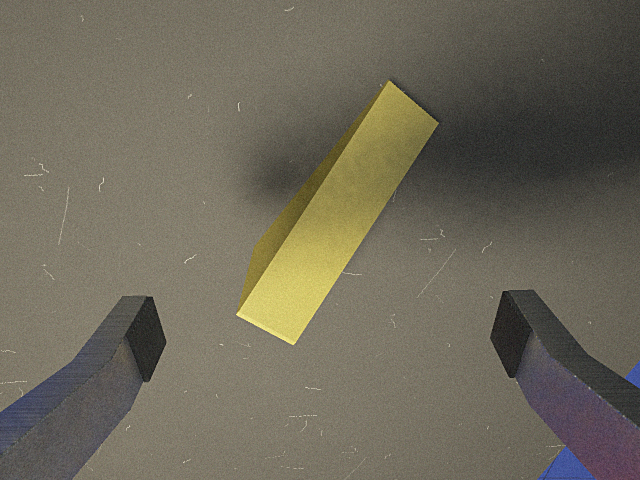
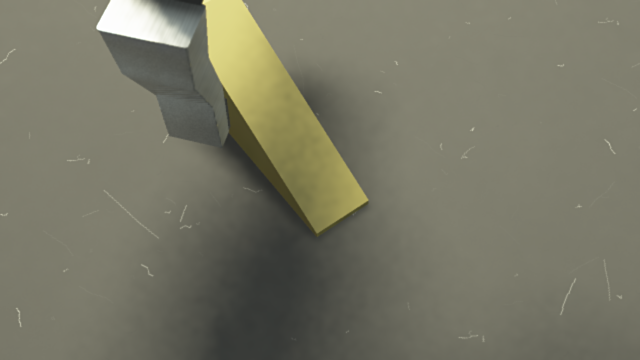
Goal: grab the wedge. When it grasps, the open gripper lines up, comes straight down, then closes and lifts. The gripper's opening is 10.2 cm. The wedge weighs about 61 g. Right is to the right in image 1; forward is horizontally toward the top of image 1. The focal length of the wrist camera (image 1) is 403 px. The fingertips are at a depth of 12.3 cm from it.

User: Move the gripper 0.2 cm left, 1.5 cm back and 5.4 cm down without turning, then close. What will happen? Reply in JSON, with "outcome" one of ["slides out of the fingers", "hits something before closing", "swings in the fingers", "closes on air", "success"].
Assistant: {"outcome": "success"}
